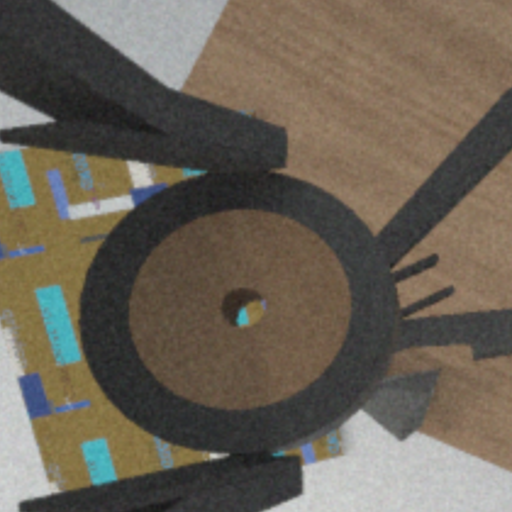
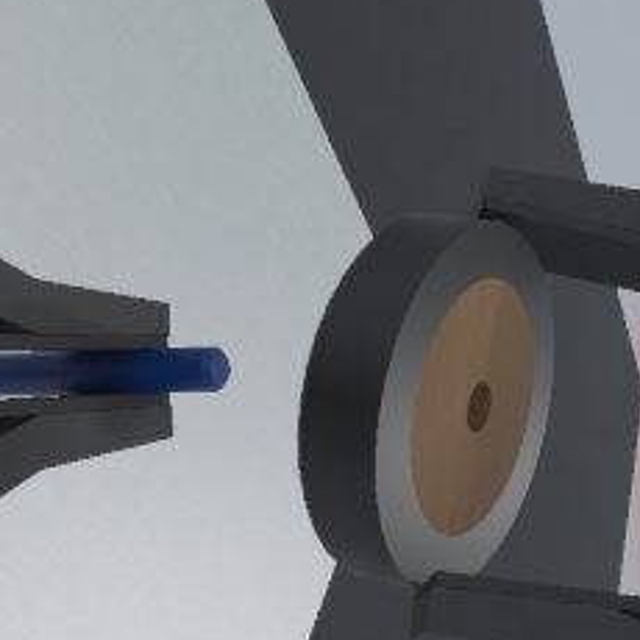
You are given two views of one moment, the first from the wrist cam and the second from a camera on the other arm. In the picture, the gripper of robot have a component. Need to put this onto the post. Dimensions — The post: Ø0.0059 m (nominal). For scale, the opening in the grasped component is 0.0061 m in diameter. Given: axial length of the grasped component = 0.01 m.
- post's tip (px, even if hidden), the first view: (294, 339)
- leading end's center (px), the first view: (258, 319)
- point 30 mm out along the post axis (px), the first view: (252, 346)
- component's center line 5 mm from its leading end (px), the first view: (250, 313)
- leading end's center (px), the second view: (407, 394)
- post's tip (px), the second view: (220, 368)
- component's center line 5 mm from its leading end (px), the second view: (443, 400)
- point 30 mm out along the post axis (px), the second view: (439, 362)
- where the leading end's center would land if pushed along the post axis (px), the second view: (212, 398)
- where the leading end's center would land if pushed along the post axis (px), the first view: (294, 317)

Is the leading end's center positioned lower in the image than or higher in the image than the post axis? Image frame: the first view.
higher

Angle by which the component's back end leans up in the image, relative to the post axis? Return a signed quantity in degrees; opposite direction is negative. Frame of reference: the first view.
+12

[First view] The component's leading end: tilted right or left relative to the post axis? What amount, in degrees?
1 degree left

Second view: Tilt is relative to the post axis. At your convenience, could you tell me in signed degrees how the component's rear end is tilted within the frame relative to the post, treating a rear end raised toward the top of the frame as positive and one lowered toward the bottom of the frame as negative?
-10°
